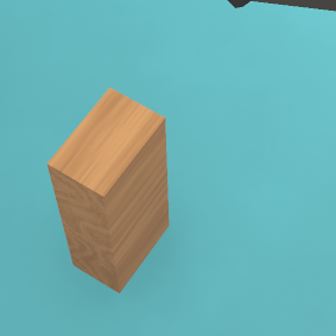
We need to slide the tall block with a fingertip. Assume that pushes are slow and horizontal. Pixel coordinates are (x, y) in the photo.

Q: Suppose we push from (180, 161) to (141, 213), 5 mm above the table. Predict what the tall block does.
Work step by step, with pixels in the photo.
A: In the photo, it goes mostly down.
The center of mass is at (115, 198). Projected to the push's height, it's at (121, 241).
The push's line passes through the center of mass.
Pushing down, through the center of mass, slides it with almost no turn.
Answer: It slides along with almost no turn.
